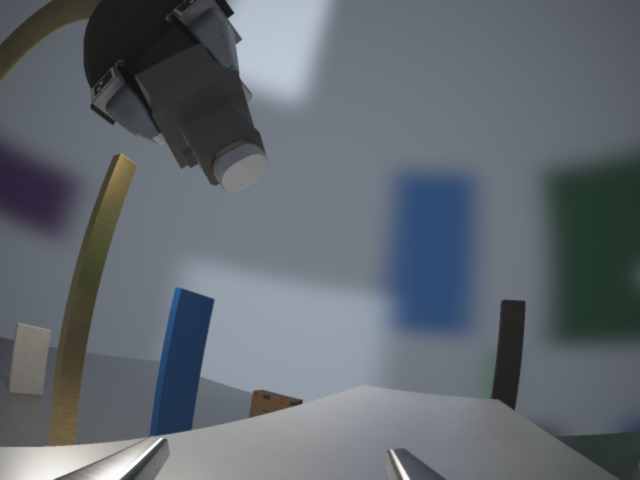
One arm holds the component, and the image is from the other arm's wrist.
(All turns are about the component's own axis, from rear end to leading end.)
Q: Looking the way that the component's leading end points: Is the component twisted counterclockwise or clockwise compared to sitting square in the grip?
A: counterclockwise

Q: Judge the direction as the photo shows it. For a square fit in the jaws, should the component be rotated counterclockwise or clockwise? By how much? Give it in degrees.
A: 19° counterclockwise

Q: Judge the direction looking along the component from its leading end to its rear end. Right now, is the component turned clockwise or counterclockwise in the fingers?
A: clockwise

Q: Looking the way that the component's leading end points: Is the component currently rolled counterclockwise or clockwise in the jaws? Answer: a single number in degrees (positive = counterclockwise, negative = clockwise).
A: 19

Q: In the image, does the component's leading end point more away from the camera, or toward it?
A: toward
